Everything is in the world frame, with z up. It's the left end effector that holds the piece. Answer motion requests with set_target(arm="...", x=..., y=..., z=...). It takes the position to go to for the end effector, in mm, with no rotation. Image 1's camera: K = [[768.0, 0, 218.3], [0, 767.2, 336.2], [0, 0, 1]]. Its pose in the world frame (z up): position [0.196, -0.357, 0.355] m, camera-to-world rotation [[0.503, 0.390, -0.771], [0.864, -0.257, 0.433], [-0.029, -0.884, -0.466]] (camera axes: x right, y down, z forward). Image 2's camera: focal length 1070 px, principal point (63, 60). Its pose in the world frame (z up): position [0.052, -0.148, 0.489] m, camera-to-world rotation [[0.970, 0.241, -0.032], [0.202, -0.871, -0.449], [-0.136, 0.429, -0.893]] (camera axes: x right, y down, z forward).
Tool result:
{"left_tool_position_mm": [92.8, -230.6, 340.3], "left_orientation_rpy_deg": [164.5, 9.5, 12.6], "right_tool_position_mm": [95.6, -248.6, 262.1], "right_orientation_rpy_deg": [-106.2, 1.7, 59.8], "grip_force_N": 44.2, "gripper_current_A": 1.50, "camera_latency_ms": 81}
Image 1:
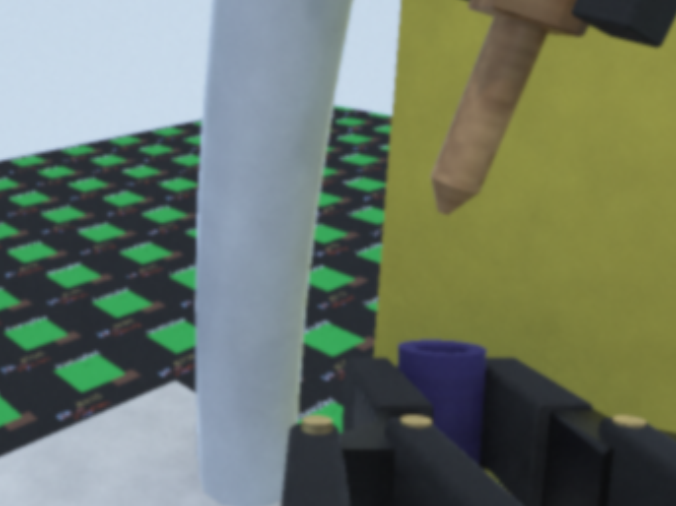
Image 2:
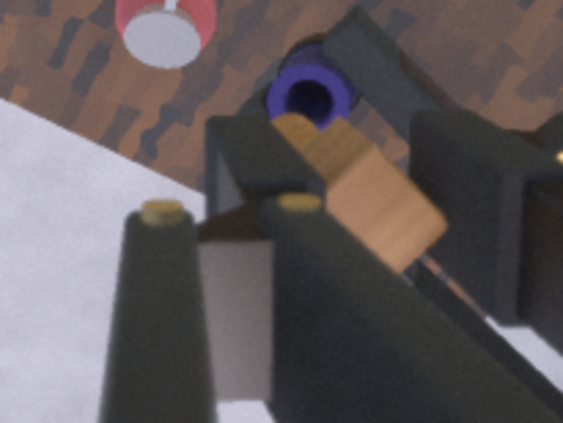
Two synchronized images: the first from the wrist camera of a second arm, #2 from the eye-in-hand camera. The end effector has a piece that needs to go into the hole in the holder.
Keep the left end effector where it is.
set_target(arm="left", x=92.8, y=-230.6, z=340.3)
